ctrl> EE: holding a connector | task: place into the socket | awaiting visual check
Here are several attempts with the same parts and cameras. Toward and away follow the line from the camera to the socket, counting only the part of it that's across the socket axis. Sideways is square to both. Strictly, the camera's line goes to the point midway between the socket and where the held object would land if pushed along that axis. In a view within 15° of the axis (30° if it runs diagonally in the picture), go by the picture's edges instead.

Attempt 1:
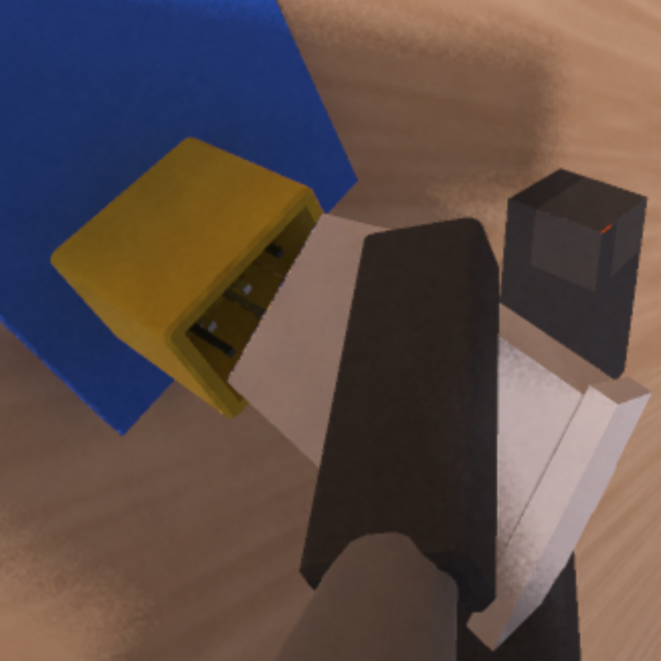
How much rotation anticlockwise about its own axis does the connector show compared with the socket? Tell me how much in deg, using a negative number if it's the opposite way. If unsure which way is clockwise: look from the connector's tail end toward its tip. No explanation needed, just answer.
31.3
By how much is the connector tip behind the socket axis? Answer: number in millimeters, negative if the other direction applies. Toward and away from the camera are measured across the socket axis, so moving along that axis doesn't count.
-5
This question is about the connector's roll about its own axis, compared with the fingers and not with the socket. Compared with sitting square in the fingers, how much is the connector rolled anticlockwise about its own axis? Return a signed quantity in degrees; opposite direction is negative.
30.5
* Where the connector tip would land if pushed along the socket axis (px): (255, 265)

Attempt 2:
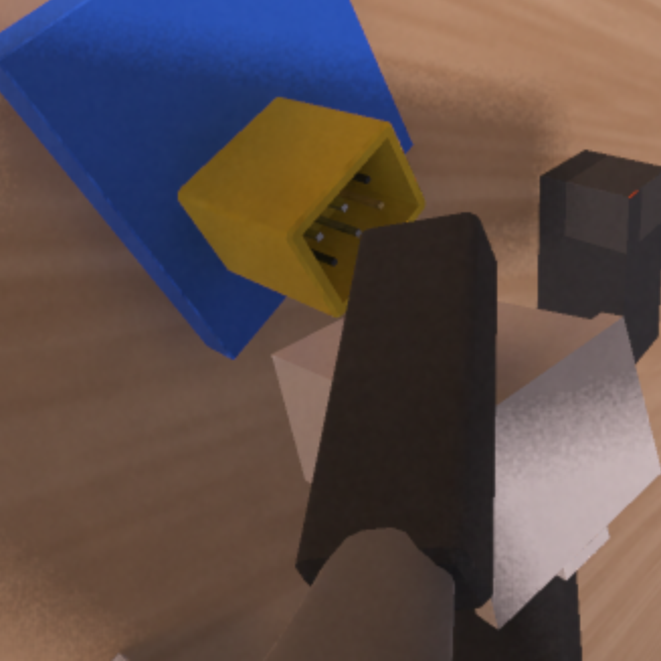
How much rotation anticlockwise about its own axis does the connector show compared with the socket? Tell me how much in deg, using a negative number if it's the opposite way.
-25.1
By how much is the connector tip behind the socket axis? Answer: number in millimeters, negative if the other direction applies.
-6
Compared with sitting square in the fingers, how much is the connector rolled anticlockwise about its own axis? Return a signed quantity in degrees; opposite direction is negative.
-24.2
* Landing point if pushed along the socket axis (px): (274, 333)

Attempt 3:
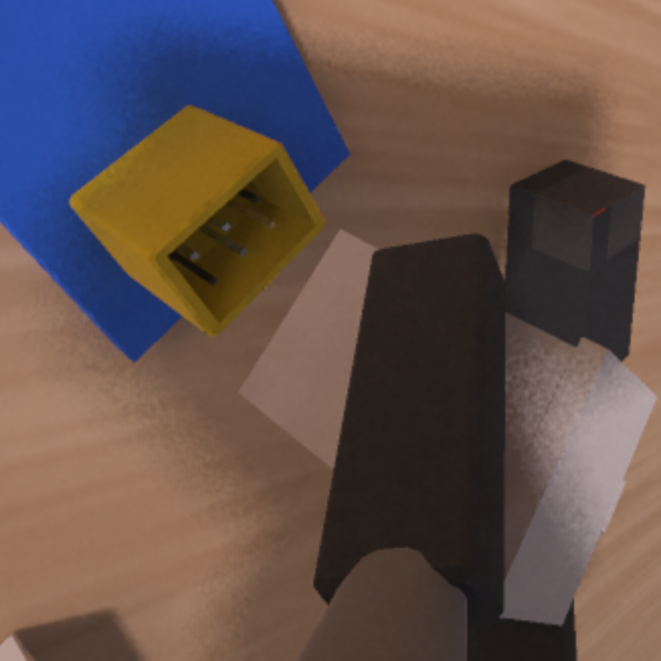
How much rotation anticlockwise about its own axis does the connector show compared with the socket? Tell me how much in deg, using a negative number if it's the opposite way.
17.5
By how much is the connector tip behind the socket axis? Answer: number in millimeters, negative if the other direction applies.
-5
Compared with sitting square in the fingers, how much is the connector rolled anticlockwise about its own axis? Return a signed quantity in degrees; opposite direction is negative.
17.5
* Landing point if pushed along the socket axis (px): (200, 247)

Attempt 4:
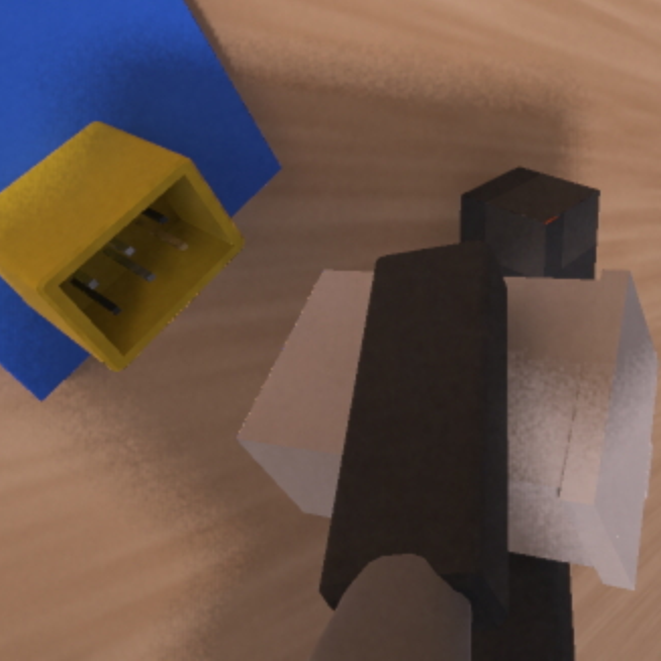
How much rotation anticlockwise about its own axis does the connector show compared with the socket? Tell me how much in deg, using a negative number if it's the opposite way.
0.0
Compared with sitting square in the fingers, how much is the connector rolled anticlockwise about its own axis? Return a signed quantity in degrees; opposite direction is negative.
-0.4
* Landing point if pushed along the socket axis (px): (147, 284)

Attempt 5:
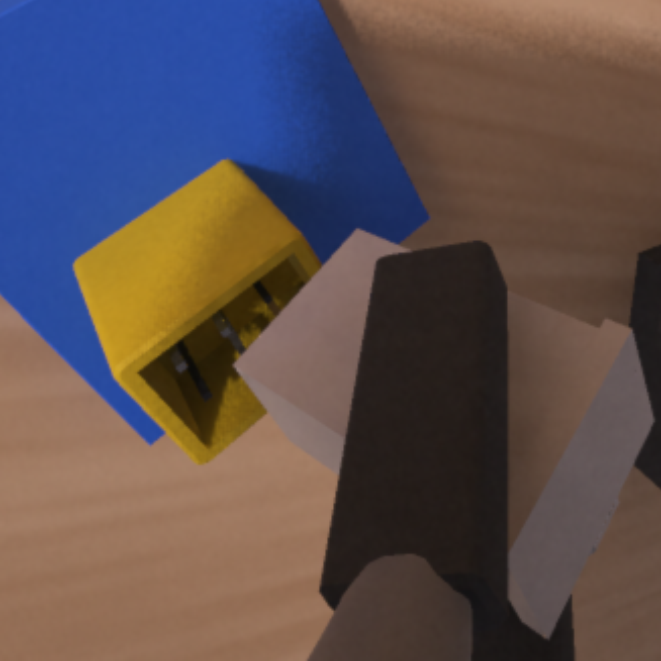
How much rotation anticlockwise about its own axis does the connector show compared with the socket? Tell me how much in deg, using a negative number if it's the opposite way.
-1.2
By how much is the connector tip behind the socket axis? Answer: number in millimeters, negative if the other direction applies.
0
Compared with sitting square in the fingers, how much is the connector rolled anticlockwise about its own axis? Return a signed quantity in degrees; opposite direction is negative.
-1.2
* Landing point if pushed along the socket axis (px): (303, 308)

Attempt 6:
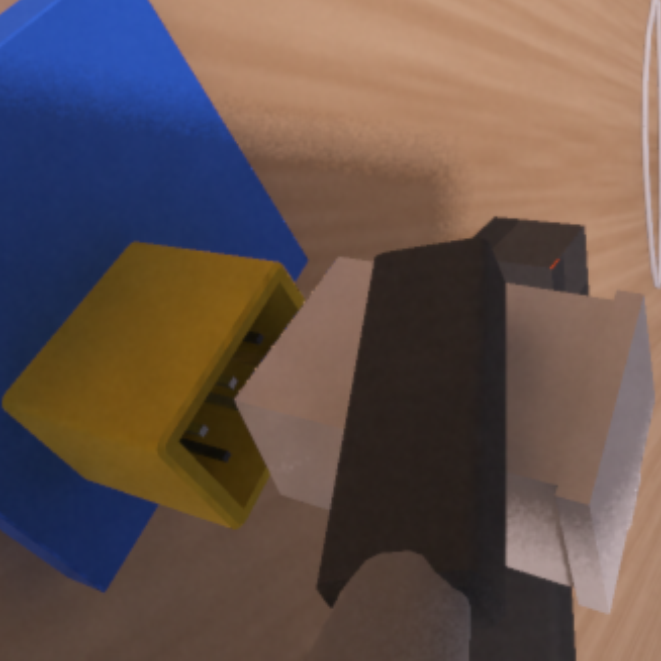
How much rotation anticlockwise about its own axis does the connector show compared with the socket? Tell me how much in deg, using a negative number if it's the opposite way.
-8.7
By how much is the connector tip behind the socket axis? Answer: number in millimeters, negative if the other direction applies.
-4
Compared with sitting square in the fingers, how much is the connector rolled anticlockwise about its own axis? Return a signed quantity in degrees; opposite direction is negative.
-8.7
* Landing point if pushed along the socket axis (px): (246, 355)

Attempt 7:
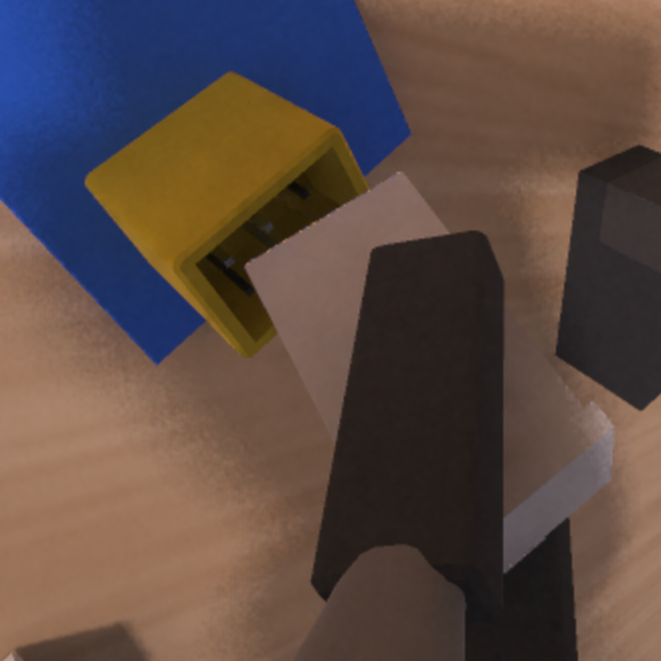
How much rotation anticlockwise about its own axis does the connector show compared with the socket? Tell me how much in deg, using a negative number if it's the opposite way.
-0.9
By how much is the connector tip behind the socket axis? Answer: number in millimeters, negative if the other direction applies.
1
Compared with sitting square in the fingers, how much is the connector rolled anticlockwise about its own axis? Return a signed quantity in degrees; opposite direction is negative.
-2.2
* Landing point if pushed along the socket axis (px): (312, 228)
